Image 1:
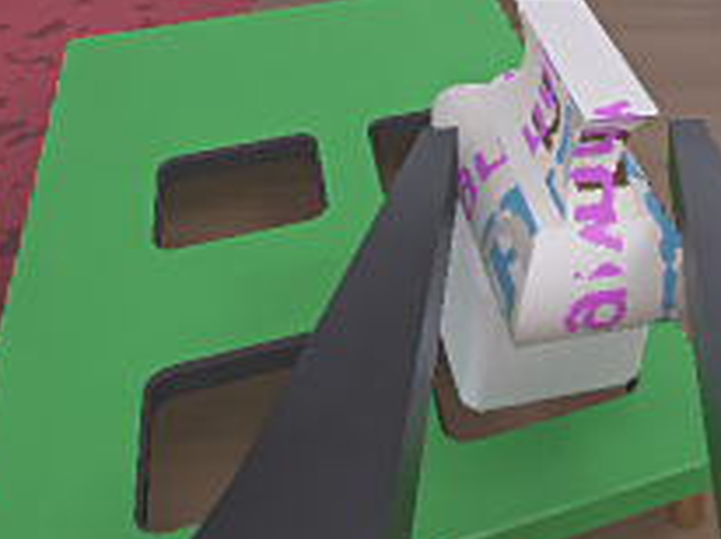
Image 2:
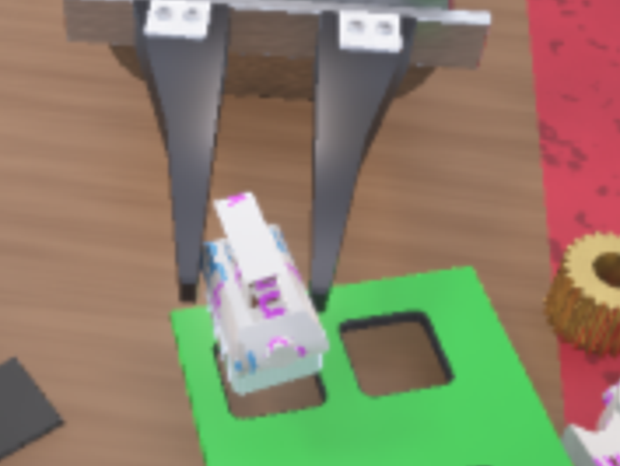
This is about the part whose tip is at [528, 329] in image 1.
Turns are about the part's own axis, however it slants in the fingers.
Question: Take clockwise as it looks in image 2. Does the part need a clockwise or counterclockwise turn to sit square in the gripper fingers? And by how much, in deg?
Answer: clockwise, 19 degrees
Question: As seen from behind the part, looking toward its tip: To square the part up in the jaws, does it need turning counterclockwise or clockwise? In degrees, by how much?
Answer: clockwise, 19 degrees
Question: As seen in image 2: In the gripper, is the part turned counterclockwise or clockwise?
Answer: counterclockwise
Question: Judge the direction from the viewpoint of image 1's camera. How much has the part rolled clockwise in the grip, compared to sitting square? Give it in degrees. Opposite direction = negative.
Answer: -19
